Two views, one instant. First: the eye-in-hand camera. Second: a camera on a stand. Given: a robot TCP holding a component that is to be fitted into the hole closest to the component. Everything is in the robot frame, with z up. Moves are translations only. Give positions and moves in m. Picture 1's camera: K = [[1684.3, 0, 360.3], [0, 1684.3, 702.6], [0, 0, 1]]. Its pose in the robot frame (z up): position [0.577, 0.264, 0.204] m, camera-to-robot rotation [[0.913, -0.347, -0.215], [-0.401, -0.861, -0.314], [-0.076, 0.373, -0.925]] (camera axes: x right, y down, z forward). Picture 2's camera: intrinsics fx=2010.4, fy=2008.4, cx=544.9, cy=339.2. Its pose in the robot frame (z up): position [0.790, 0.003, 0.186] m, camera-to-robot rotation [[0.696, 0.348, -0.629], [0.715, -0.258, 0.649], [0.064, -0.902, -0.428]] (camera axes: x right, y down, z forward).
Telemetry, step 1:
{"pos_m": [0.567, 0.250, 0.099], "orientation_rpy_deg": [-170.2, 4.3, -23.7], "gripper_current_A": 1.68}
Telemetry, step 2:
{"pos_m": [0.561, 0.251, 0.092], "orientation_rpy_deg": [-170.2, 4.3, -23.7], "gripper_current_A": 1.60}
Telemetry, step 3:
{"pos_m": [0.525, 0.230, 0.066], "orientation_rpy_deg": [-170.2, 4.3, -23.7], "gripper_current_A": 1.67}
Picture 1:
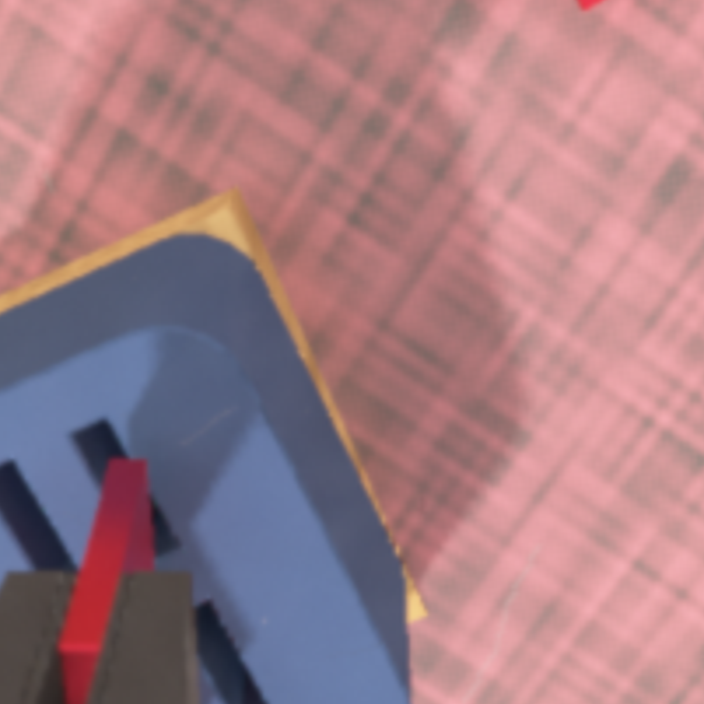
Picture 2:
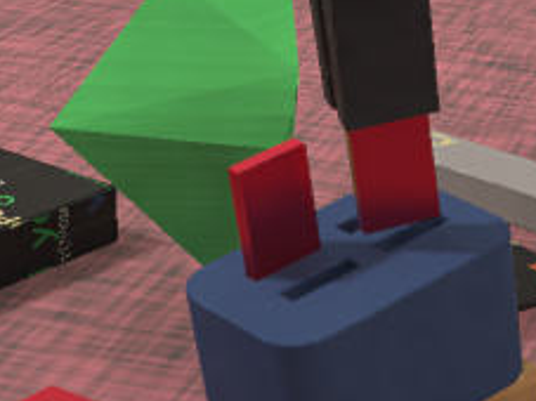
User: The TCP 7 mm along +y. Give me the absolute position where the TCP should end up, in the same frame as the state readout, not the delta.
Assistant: [0.525, 0.237, 0.066]
